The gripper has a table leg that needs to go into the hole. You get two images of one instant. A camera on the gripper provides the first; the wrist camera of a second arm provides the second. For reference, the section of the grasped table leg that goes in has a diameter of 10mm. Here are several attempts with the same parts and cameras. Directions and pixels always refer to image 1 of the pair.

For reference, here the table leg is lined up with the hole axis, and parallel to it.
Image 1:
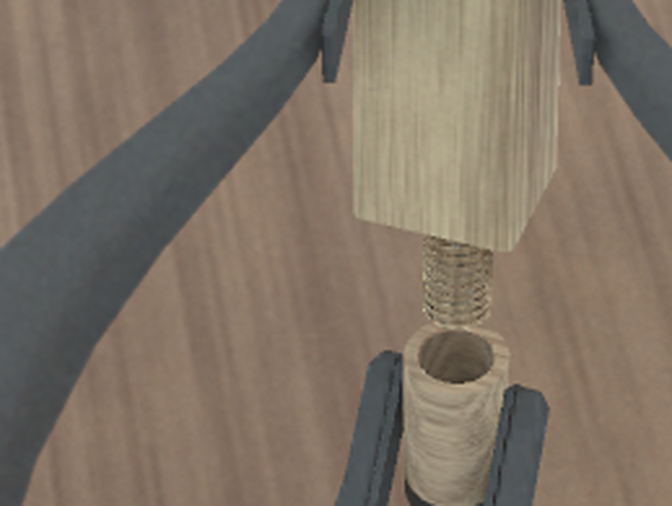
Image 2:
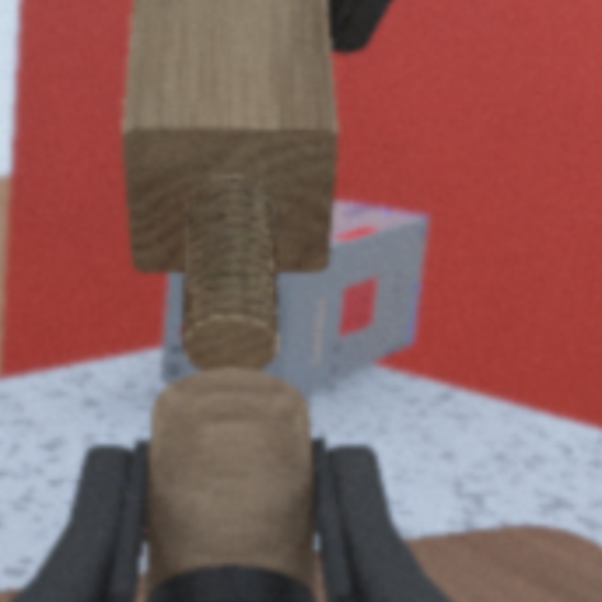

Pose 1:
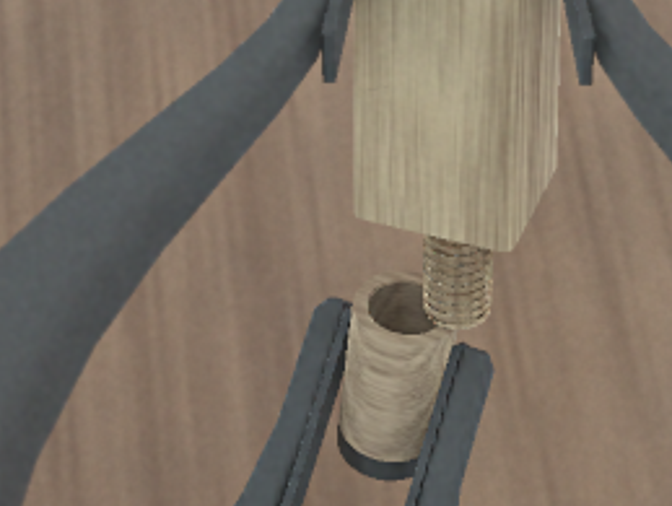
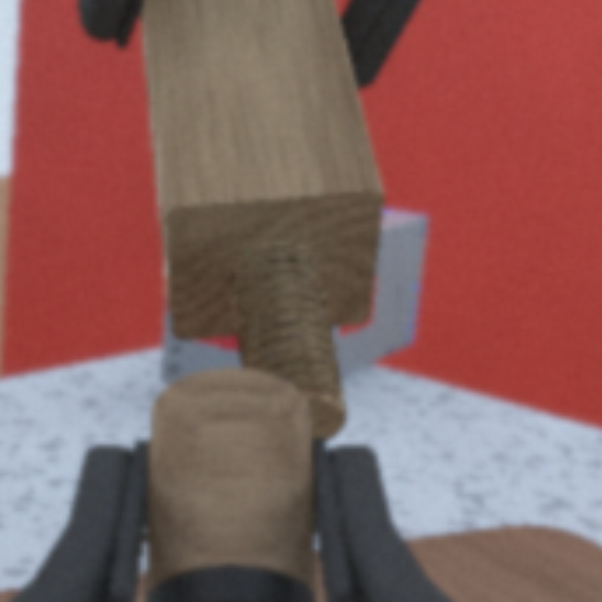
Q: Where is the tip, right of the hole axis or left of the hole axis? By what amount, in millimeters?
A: 7 mm right
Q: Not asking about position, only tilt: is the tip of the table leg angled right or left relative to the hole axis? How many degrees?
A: 7° right
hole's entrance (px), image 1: [406, 306]
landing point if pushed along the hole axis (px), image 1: [456, 311]
